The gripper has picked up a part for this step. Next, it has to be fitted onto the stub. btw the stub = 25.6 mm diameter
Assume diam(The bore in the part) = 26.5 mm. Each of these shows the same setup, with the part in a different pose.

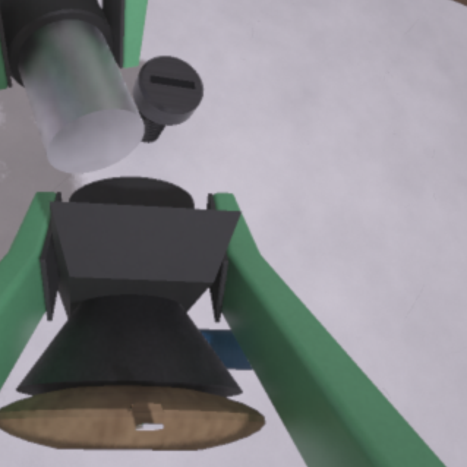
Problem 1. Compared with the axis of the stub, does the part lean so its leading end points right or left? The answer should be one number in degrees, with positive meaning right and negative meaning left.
20.4
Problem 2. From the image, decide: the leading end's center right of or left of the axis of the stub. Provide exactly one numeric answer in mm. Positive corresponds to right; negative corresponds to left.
2
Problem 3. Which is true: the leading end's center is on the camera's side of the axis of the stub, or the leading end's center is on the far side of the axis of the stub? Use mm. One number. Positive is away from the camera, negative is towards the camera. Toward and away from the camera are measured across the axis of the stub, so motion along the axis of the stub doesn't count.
5
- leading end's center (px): [131, 205]
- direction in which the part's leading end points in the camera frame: [0.01, -0.88, 0.47]

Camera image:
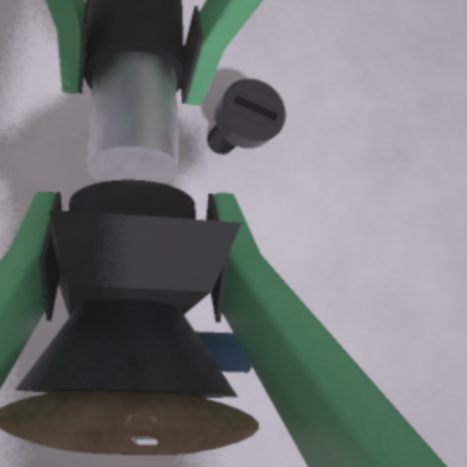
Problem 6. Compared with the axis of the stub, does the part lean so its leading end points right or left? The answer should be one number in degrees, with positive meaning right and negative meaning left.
0.6
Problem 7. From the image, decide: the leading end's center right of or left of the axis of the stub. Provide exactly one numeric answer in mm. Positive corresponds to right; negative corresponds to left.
0
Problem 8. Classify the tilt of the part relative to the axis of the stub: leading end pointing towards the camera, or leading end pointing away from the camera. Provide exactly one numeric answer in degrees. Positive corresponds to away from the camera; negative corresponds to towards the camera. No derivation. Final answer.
-1.8
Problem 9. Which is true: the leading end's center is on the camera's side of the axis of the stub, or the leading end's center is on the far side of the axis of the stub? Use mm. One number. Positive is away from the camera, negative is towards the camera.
-12
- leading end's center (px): [132, 205]
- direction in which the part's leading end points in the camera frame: [0.03, -0.91, 0.42]
